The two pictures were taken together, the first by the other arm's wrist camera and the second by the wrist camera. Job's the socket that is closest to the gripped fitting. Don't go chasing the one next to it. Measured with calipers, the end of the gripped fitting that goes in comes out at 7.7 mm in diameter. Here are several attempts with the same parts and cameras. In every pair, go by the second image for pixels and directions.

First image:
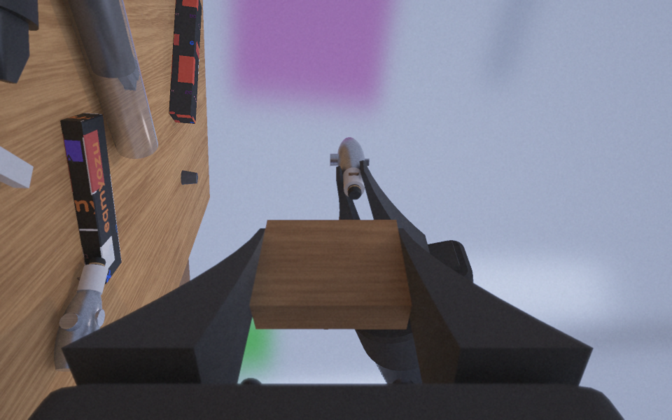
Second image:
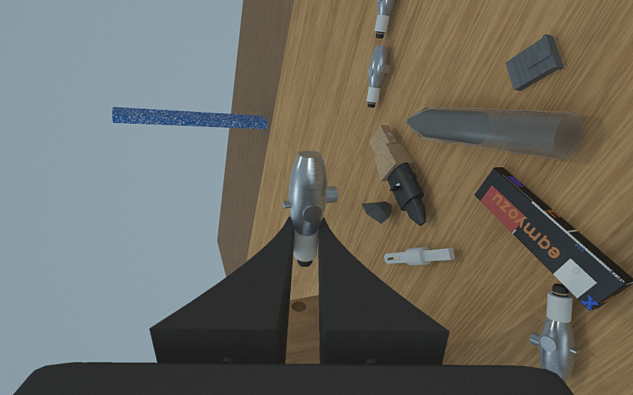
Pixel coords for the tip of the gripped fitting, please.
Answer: (304, 263)
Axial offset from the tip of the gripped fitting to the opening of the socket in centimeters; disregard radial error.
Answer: 3.00 cm

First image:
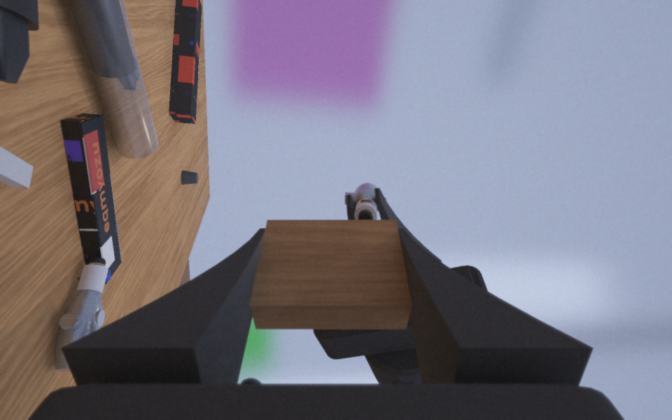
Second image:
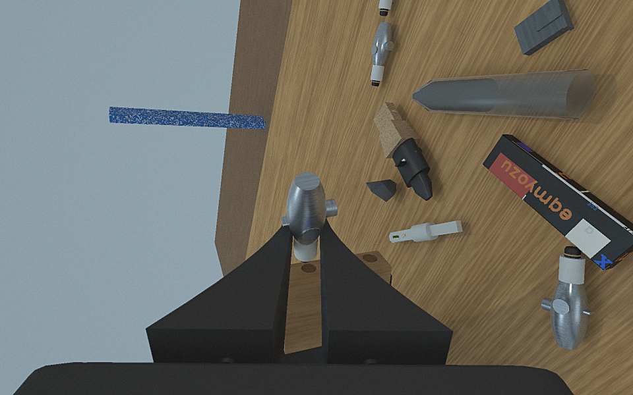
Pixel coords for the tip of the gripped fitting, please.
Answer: (305, 257)
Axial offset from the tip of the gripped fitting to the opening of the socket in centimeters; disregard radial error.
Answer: 0.73 cm
